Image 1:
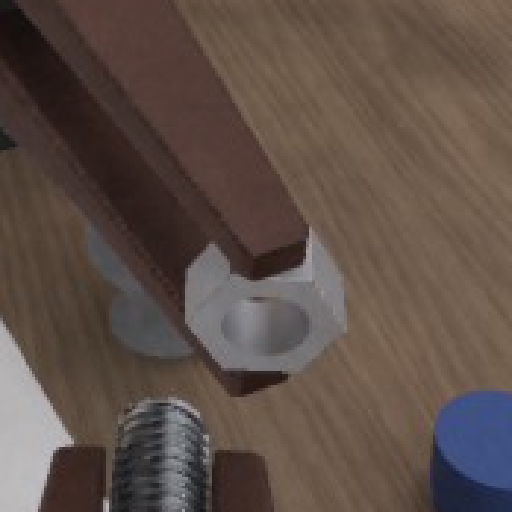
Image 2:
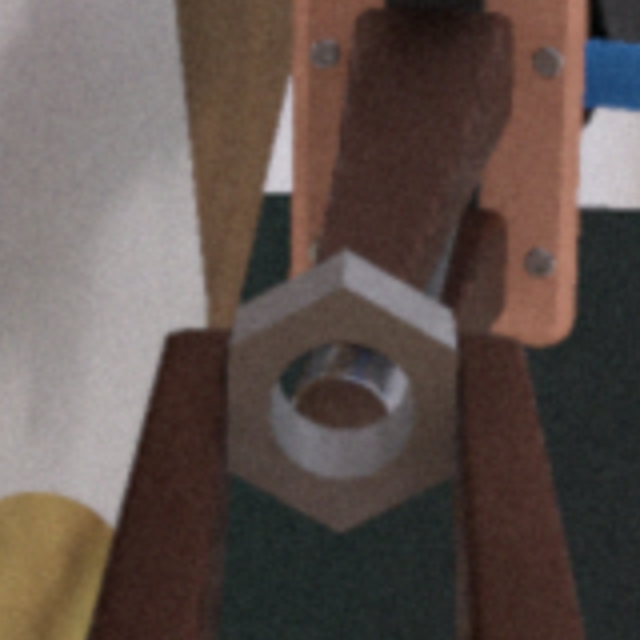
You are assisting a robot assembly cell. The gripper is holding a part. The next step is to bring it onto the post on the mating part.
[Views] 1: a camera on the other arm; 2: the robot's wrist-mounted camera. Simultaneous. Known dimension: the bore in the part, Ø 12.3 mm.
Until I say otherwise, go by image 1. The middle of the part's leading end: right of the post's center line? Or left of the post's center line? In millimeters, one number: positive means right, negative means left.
13.6
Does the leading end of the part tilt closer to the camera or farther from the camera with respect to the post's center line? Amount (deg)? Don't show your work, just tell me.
7° farther
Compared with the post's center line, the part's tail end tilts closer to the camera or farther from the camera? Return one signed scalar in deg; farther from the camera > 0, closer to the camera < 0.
-7
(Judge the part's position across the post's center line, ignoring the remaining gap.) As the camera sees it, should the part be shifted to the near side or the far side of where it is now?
the far side
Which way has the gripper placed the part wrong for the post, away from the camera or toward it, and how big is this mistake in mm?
Toward the camera, 1.7 mm.
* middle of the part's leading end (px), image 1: (265, 327)
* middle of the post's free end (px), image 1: (162, 428)
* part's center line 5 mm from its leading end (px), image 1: (265, 300)
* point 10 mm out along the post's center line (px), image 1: (164, 373)
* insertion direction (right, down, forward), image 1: [-0.04, 0.61, -0.79]
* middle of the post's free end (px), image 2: (341, 429)
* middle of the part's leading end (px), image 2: (343, 367)
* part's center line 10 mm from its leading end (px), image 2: (342, 410)
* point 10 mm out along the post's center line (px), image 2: (327, 470)
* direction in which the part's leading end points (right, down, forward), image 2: [0.00, -0.18, 0.98]
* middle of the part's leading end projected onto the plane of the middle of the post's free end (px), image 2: (366, 304)
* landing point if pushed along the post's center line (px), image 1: (269, 419)
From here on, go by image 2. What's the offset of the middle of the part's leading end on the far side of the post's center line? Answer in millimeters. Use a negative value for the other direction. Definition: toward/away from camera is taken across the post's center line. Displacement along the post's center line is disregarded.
-13.6
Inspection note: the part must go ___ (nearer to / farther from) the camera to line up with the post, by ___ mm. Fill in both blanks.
Farther from, 13.6 mm
